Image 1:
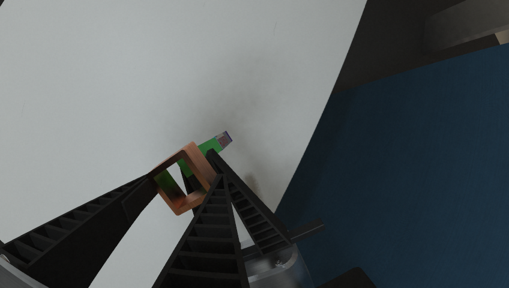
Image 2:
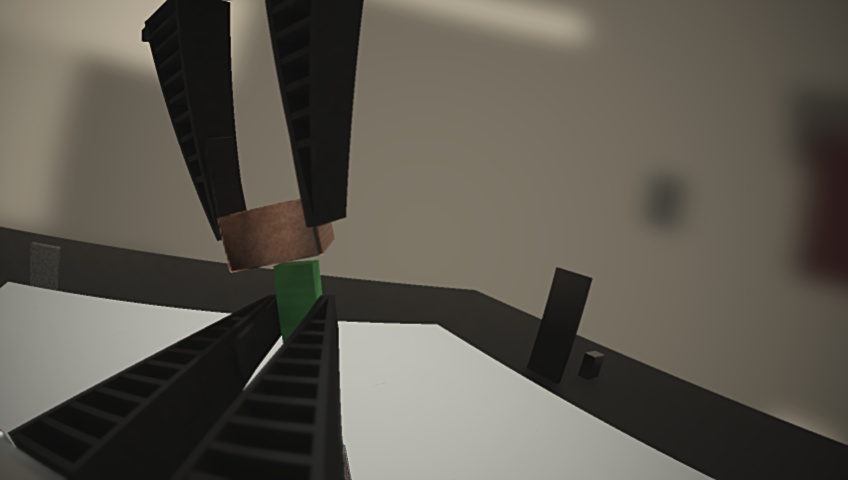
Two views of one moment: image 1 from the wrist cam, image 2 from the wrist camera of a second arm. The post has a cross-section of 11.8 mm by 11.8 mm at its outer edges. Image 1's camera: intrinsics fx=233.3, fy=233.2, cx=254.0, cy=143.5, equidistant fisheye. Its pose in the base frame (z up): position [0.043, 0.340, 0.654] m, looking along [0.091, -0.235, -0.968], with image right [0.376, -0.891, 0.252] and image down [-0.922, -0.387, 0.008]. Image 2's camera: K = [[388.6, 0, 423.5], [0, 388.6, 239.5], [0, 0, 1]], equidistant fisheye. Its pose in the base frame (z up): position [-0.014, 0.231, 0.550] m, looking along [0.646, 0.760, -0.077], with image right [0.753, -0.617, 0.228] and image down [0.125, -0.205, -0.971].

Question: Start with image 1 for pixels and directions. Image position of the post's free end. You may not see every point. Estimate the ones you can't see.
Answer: (189, 163)

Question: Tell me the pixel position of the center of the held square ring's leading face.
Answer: (188, 173)

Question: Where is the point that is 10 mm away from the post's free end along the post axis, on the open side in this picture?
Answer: (183, 167)

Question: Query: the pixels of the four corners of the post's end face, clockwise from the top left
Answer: (175, 160), (191, 149), (203, 167), (186, 178)

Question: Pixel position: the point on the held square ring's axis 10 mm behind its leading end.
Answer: (182, 181)

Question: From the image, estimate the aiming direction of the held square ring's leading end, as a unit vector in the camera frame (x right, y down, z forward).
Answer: [0.06, -0.28, 0.96]

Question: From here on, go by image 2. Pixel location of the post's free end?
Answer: (296, 262)

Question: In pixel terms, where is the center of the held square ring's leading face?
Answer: (286, 254)

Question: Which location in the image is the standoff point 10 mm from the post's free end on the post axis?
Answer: (294, 229)

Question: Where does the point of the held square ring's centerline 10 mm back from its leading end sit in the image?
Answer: (278, 220)

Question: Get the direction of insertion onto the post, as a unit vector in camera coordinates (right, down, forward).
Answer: [0.07, 1.00, 0.06]

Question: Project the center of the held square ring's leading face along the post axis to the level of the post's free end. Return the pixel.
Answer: (287, 264)

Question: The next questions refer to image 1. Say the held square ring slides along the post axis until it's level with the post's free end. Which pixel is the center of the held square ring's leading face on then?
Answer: (190, 172)

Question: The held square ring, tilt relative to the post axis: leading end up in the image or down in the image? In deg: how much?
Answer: Up, 9°

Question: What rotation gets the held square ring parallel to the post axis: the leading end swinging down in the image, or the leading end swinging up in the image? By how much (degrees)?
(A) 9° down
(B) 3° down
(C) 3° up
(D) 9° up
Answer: A

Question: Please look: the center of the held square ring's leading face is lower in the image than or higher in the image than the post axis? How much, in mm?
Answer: Lower, 5 mm

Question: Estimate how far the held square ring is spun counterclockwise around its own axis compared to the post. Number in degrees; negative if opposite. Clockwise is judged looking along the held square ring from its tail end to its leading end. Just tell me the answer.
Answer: -1

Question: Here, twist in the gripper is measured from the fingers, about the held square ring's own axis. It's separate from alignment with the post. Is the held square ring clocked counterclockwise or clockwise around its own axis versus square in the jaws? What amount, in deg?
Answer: Counterclockwise, 30°
